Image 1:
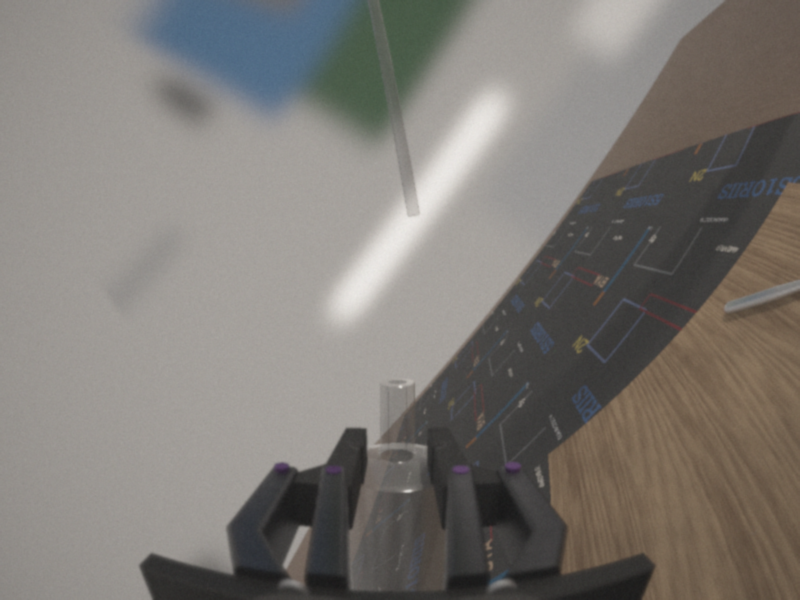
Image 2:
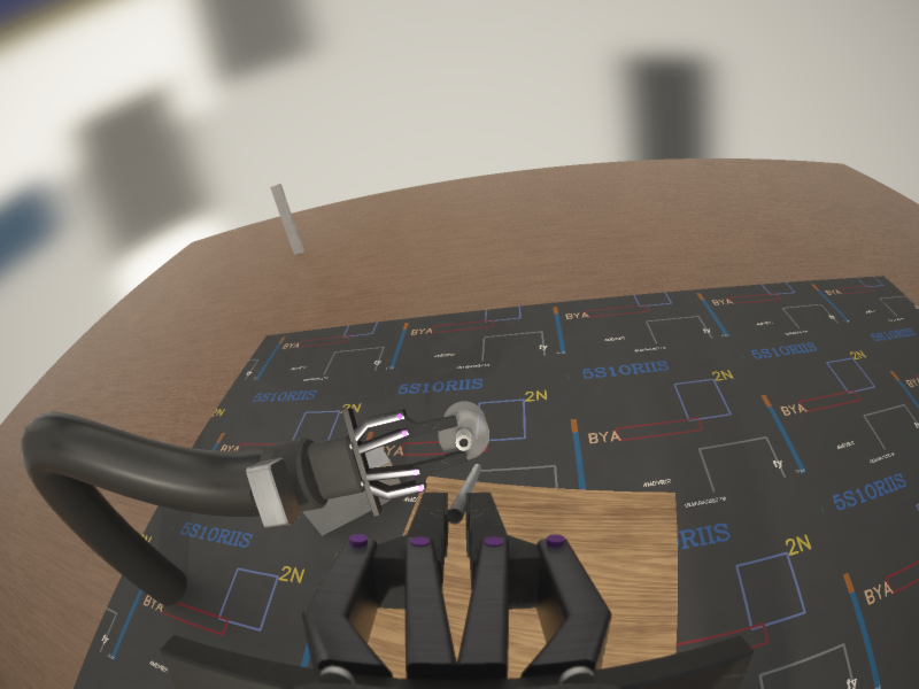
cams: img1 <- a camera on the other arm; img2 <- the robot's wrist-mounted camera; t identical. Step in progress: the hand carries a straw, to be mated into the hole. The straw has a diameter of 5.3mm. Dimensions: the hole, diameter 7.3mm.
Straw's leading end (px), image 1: (413,215)
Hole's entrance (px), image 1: (397,382)
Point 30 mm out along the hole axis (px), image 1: (397,303)
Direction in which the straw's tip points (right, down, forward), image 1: [0.16, 0.99, 0.04]
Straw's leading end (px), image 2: (477,468)
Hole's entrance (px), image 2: (463,442)
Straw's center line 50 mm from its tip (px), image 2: (473,477)
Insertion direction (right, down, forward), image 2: [0.02, 0.05, 1.00]
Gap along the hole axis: 65 mm
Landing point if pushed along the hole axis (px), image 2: (475,448)
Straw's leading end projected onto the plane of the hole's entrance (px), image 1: (413,377)
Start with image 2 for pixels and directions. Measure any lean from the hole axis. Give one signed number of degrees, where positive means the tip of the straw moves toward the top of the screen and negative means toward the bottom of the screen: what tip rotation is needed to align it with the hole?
9
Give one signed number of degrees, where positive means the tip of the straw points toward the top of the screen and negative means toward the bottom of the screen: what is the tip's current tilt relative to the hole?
-9
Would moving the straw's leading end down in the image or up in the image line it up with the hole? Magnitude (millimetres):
Up, 4 mm
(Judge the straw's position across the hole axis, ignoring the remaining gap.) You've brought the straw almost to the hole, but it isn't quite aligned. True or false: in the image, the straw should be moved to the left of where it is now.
True
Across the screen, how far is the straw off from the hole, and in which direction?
10 mm to the right
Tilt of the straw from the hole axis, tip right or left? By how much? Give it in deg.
Right, 4°
